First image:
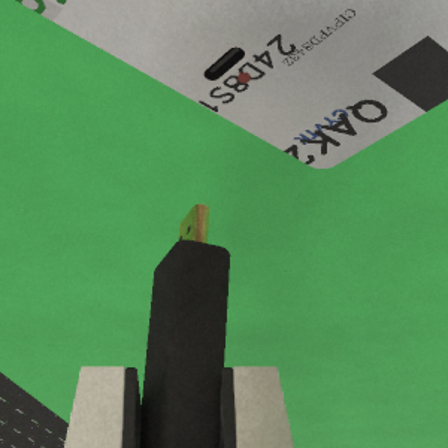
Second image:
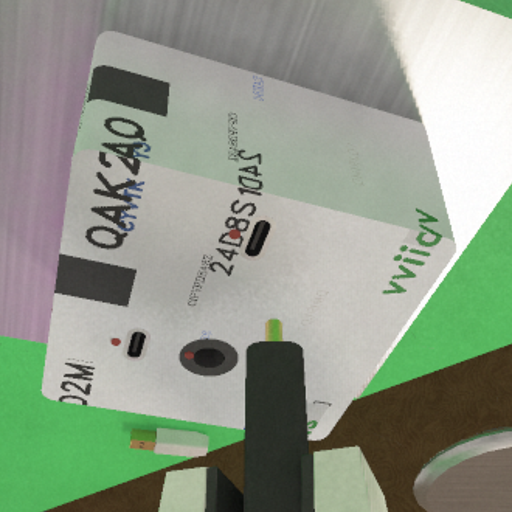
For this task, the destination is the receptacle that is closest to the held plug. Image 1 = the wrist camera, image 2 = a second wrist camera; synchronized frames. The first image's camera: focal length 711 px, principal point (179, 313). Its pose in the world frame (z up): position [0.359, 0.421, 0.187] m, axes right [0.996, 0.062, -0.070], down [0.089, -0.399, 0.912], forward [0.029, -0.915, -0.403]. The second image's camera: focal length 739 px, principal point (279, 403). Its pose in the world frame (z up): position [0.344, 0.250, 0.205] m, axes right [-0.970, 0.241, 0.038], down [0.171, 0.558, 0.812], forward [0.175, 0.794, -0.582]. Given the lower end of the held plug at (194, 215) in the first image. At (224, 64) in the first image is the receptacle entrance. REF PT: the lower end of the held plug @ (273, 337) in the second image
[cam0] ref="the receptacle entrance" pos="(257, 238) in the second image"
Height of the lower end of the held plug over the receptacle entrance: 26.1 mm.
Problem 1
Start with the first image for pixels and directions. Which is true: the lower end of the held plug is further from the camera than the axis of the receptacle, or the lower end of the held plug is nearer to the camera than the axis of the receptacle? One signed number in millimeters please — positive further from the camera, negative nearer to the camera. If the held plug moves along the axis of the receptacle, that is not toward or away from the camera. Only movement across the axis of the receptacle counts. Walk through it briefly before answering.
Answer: The first image: tip at (194, 215), receptacle at (224, 64)
The second image: tip at (273, 337), receptacle at (257, 238)
Let g be the gap along the axis, d the offset away from the first image's camera, and s the offset to the right in the first image
s ≈ -3.0 mm
In the first image it looks 21.0 mm out along the axis: 0.73 g + 0.69 d + 0.01 s = 21.0
In the second image it looks 14.6 mm out along the axis: 0.67 g - 0.71 d + 0.22 s = 14.6
Solving: g = 26.0 mm, d = 3.0 mm
Final answer: 3.0
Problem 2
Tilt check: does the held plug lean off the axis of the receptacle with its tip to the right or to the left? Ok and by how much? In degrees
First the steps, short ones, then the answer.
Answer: Tip at (194, 215)
30 mm back along its center line: (178, 419)
If it were straight, that would be at (180, 415)
The difference has a component of 1.3 px to the left
At about 7.68 px/mm, that's 1.3 / 7.68 = 0.2 mm
Its rear end leans asin(0.2 / 30) = 0° that way
Final answer: 0°
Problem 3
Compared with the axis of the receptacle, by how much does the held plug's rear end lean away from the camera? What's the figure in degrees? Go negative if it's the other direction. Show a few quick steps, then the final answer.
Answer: If it were straight, the held plug would be seen about 58° from end-on
It's seen about 63° from end-on
Its rear end leans 63 - 58 = 5° further from the camera, so its tip points nearer to the camera
Final answer: 5
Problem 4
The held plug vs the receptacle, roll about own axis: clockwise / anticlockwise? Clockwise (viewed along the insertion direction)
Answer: anticlockwise
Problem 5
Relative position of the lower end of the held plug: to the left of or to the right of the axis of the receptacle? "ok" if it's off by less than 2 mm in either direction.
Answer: left
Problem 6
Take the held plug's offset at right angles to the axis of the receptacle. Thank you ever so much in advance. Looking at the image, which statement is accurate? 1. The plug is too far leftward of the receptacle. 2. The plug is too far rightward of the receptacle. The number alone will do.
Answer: 1
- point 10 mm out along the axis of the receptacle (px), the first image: (221, 115)
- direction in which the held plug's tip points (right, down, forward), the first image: [0.08, -0.94, 0.33]
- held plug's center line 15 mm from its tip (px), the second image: (275, 414)
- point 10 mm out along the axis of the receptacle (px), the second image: (258, 279)
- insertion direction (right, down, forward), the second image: [-0.04, -0.81, 0.58]
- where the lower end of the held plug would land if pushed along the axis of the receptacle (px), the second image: (268, 221)
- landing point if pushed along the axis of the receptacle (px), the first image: (204, 76)
